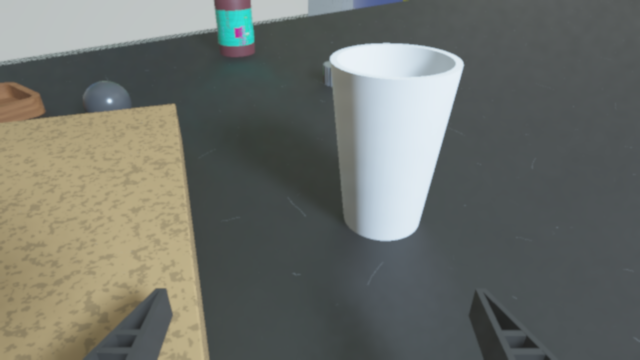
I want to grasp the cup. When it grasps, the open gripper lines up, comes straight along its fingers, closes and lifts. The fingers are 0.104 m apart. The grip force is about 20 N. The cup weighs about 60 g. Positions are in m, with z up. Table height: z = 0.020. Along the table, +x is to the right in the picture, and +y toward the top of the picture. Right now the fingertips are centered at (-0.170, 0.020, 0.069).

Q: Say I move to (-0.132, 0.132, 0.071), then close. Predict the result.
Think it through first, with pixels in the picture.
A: Open fingertips: (295, 149) and (479, 149)
Their height above the table: 0.051 m
Way in: clear.
The fingers overlap it by 0.024 m from their tips.
Width at the pads: 0.057 m
Once gripped, the pads press on it about 15° from head-on.
Weight: about 60 g
Center of mass: (387, 148)
The pads can hold that.
Answer: It's held firmly, and lifts cleanly.
